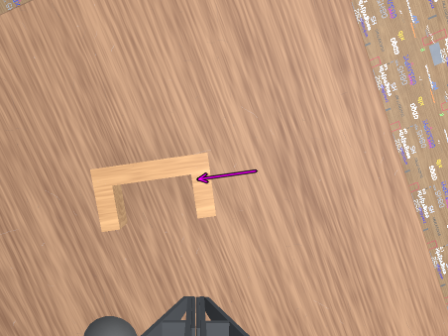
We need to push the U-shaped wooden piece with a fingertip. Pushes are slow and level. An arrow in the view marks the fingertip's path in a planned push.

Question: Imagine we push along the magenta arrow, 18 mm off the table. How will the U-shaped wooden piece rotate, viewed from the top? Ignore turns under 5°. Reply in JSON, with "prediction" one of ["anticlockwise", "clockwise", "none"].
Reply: {"prediction": "none"}
